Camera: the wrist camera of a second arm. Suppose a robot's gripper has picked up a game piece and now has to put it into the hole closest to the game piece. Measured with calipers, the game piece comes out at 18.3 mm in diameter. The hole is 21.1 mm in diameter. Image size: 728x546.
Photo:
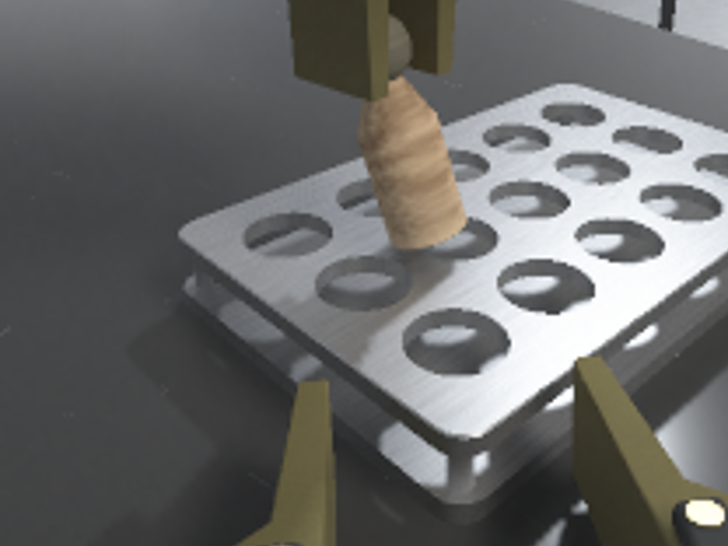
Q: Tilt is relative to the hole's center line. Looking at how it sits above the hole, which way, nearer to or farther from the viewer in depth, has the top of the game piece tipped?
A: Away from the viewer

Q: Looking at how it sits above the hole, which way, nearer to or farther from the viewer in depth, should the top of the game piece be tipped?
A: Toward the viewer

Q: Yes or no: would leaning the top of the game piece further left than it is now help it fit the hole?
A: no

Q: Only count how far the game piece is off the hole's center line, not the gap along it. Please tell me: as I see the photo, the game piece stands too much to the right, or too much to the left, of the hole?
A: Too much to the left

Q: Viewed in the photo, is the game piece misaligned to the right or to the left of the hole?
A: Left

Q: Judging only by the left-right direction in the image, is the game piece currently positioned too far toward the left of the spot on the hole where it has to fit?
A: Yes

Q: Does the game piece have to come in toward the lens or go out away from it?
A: out

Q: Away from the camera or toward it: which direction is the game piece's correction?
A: Away from the camera.
